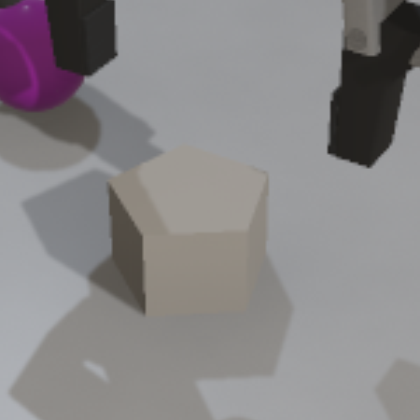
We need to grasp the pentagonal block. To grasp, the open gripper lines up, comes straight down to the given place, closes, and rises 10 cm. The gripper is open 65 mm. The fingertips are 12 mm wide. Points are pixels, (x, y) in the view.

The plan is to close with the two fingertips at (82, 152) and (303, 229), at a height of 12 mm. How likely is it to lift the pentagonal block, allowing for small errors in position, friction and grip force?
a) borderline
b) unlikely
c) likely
a
